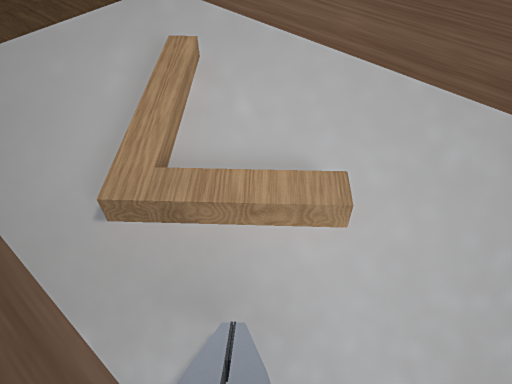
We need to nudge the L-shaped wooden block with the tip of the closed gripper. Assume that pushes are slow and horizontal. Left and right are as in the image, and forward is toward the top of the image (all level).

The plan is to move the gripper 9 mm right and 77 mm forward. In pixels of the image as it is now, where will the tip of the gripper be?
(257, 179)

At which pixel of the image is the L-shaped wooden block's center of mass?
(189, 136)

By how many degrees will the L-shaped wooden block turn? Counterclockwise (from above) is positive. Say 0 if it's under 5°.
9
